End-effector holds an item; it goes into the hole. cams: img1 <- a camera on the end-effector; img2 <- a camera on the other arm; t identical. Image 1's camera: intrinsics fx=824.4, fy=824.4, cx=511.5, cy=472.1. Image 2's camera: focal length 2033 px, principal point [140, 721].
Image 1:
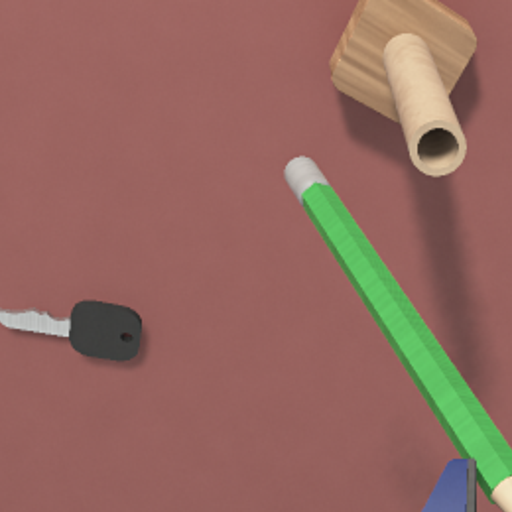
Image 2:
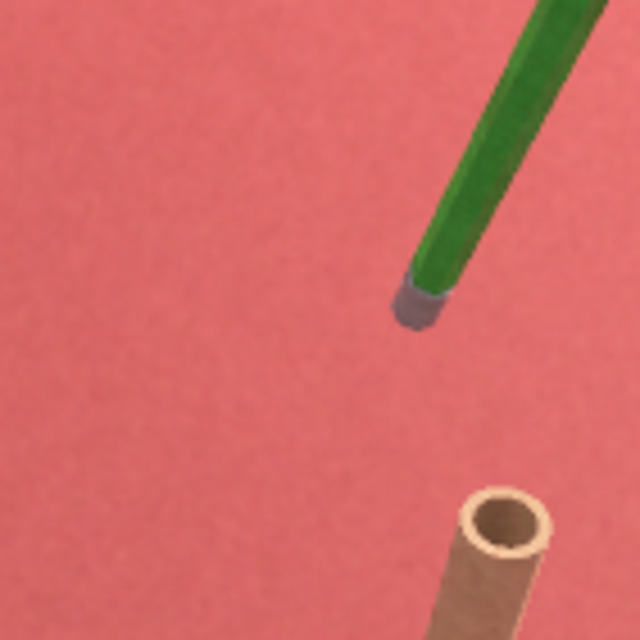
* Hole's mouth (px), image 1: [438, 148]
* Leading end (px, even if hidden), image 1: [299, 170]
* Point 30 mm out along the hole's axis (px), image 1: [460, 213]
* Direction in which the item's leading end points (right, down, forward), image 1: [-0.47, -0.70, 0.53]
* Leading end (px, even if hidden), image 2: [413, 311]
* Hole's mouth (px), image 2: [505, 522]
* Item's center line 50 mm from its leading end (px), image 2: [513, 116]
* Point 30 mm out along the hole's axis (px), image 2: [550, 380]
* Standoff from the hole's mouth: 13 mm
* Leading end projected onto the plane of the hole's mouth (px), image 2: [399, 372]
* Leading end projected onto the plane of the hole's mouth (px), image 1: [296, 143]
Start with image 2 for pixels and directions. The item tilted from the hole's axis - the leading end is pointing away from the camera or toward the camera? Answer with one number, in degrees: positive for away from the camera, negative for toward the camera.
14
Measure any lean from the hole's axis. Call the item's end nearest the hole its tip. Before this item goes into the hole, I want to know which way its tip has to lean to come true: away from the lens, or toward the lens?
Toward the lens
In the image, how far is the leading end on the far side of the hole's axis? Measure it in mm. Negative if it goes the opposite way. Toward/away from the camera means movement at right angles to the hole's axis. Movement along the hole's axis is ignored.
24
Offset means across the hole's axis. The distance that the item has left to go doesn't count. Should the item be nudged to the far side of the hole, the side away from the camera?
No
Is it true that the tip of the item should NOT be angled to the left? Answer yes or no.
yes
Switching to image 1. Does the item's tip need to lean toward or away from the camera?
It needs to lean away from the camera.
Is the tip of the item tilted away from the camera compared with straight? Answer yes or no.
no
